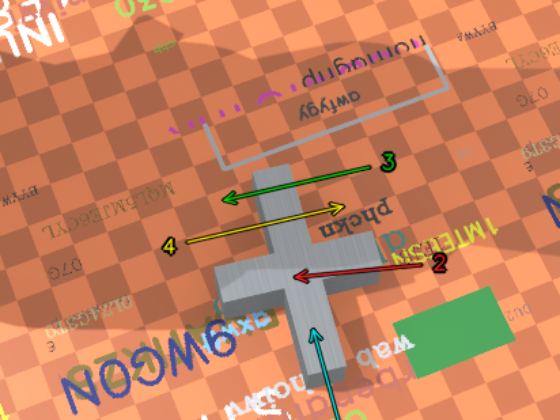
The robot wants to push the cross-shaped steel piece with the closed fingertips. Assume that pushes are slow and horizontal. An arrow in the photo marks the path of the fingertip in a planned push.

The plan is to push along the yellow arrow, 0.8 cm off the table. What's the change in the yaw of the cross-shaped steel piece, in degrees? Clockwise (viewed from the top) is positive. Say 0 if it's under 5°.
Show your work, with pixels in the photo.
The push goes from [187, 242] to [342, 206].
In the photo, it goes mostly right.
The center of mass is at [297, 275].
The push's line passes above the center of mass.
Pushing right, above the center of mass, turns it clockwise.
Answer: 48
